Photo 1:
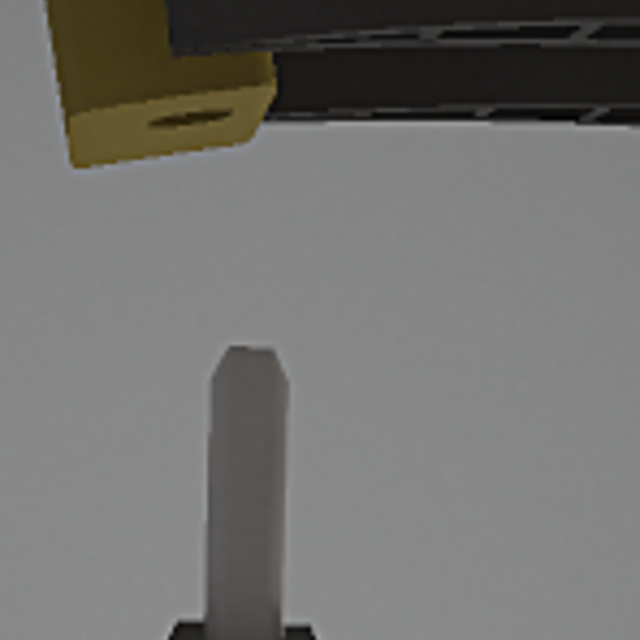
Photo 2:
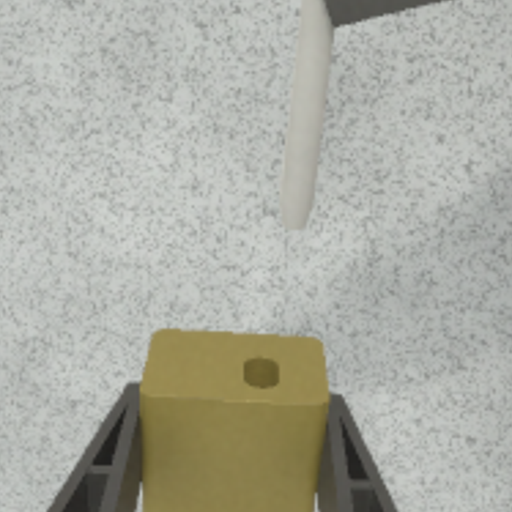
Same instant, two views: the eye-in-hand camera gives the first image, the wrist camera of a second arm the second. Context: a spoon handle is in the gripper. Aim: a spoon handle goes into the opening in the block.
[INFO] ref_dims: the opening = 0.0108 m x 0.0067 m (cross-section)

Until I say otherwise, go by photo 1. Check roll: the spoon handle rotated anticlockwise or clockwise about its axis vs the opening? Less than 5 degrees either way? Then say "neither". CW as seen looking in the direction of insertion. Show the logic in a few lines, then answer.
Across its leading end, its midline runs from [227, 347] to [274, 349]
Matched to the opening, that would run from [227, 347] to [274, 349]
So it's rolled about 0°
So: neither
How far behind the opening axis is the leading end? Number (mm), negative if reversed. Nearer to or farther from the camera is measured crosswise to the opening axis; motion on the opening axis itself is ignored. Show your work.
Photo 1: leading end at [250, 348], opening at [189, 118]
Photo 2: leading end at [292, 226], opening at [261, 372]
Let g be the gap along the axis, d the offset away from photo 1's camera, and s the offset to the right in photo 1
s ≈ 2.7 mm
In photo 1 it looks 28.6 mm out along the axis: 0.98 g + 0.22 d = 28.6
In photo 2 it looks 3.4 mm across the axis (right is positive): -0.99 d + 0.14 s = 3.4
Solving: g = 29.9 mm, d = -3.1 mm
So: -3.1
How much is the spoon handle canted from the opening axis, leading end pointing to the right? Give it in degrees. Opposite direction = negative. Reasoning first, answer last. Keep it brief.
Leading end at [250, 348]
30 mm back along its center line: [244, 595]
If it were straight, that would be at [289, 591]
The difference has a component of 45.1 px to the left
At about 8.21 px/mm, that's 45.1 / 8.21 = 5.5 mm
Its rear end leans asin(5.5 / 30) = 11° that way, so its leading end points to the right
So: 11
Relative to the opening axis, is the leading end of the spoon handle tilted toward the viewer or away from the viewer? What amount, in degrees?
away, 4 degrees
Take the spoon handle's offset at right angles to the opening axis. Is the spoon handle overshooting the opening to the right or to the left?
right
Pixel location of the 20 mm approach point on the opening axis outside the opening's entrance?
[215, 274]
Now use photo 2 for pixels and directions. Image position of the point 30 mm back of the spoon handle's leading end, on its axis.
[314, 46]
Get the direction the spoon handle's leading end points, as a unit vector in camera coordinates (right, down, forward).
[-0.10, 0.89, 0.44]
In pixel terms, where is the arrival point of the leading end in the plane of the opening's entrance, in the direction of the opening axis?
[279, 380]
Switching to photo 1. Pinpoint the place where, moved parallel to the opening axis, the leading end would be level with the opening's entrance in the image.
[211, 110]
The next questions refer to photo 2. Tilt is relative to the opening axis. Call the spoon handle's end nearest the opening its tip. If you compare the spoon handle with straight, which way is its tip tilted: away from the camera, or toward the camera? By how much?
Toward the camera, 11 degrees
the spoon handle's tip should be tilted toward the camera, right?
no
